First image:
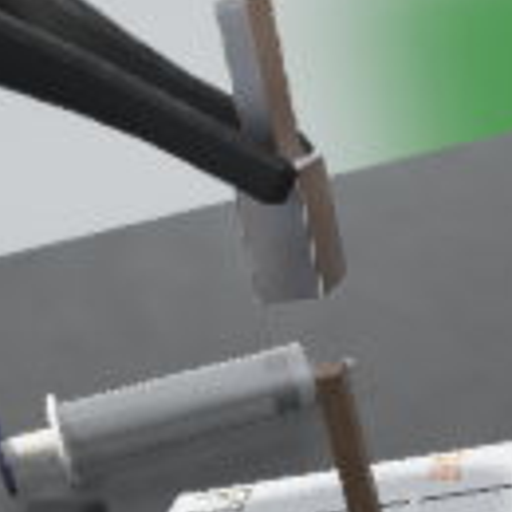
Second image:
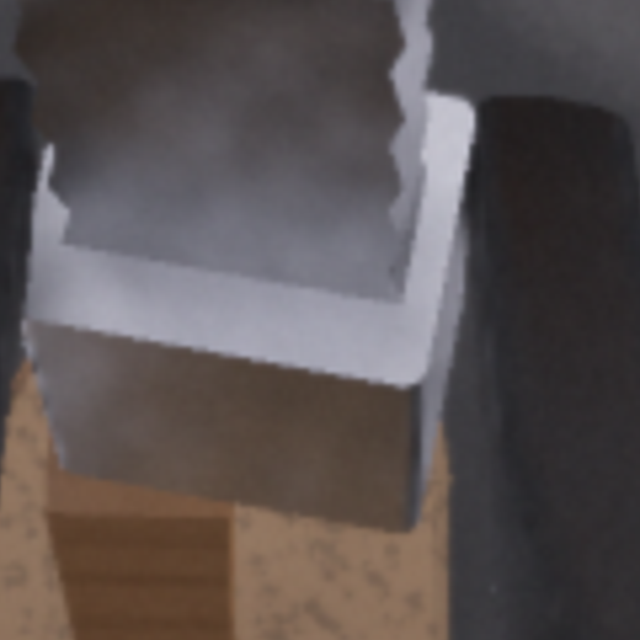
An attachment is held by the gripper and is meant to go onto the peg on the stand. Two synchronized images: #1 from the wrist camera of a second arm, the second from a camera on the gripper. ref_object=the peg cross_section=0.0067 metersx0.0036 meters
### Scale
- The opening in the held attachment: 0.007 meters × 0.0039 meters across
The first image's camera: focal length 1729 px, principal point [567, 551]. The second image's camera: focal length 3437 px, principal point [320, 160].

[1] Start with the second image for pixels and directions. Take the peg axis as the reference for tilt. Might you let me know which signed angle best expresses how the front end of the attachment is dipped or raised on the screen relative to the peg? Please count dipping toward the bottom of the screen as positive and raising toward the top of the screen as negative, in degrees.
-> +2°
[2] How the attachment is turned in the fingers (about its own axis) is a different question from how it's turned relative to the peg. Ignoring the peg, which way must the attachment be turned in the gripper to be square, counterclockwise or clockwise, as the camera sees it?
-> It must be turned counterclockwise in the gripper.
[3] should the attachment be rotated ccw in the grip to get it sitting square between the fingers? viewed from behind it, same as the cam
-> yes
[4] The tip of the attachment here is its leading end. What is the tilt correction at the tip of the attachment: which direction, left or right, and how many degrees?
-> Left, 2°
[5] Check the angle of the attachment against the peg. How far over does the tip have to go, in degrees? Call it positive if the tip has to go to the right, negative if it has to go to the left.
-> -2°
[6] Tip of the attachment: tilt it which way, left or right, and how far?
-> 2° to the left
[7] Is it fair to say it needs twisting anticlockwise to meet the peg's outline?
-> Yes
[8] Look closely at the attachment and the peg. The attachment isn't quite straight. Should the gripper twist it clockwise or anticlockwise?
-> anticlockwise
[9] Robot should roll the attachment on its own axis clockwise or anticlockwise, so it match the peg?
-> anticlockwise
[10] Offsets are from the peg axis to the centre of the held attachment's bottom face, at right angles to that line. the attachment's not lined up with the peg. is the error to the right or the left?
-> to the right
